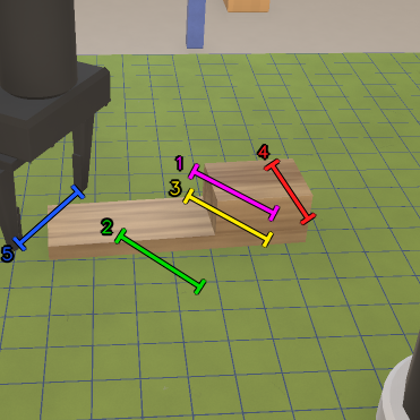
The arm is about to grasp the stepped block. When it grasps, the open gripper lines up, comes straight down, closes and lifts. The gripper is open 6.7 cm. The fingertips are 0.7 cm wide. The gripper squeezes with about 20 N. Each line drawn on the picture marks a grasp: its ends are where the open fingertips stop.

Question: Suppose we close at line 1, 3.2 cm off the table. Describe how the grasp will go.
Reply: It slips out as the fingers close.
